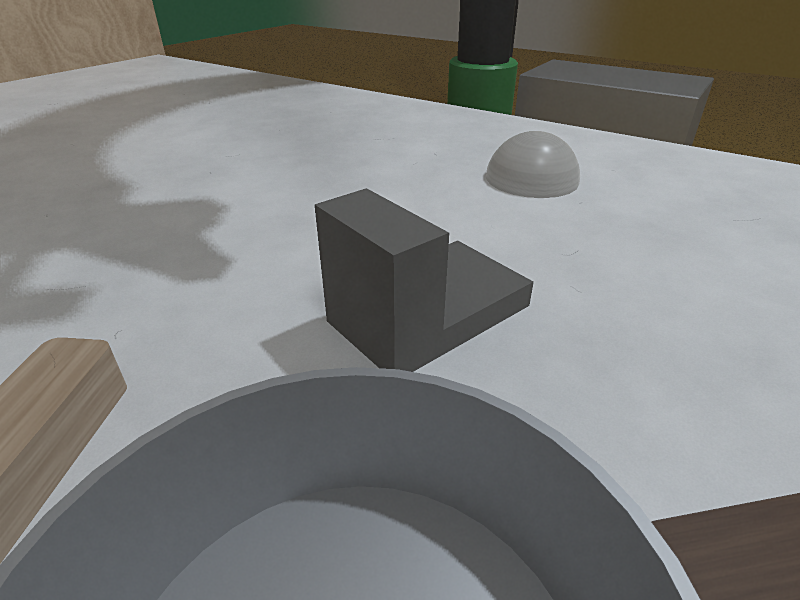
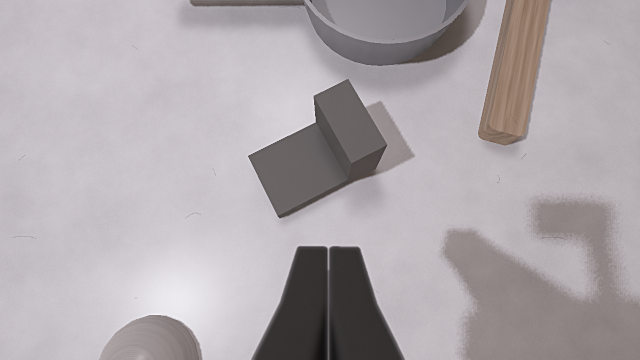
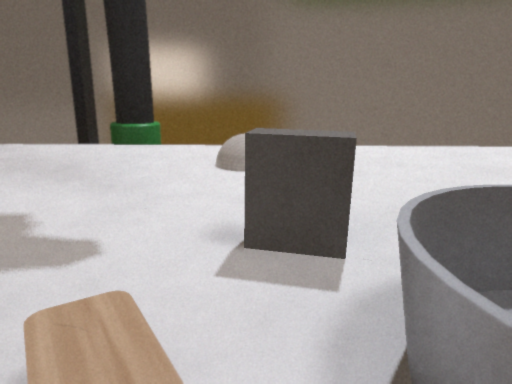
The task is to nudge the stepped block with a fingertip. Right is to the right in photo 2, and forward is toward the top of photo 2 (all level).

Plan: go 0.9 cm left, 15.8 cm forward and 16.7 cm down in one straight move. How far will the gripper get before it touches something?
About 16.3 cm
